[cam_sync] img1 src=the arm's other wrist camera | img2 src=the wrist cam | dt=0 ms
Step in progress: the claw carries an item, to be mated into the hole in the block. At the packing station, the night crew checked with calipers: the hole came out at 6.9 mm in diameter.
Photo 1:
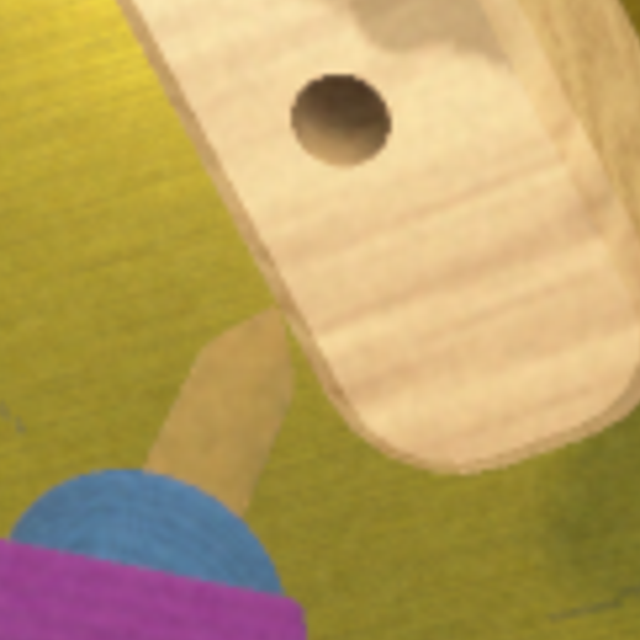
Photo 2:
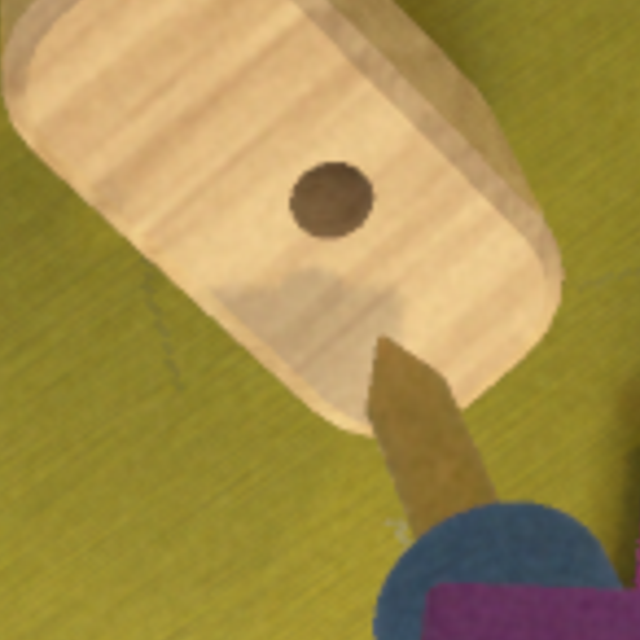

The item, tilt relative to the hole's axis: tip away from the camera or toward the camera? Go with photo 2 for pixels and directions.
Toward
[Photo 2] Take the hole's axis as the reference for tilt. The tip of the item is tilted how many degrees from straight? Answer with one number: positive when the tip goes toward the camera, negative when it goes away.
+2°
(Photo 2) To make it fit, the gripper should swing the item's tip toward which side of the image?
Right
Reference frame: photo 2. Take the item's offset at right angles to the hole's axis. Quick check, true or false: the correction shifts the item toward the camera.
False
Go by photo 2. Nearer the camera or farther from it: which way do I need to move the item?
Farther from it.
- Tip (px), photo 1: (274, 313)
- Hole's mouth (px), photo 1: (340, 120)
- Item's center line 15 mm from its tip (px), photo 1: (220, 430)
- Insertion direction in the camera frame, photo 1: [0.20, -0.29, 0.93]
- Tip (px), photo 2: (382, 340)
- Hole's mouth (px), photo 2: (332, 200)
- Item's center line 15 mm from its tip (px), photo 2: (428, 449)
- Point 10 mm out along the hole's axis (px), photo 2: (348, 254)
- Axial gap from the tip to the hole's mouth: 0.026 m
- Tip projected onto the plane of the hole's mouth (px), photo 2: (334, 189)
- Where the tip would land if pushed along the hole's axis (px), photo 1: (333, 132)
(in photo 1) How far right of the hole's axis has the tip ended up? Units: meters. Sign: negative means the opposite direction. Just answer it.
0.000
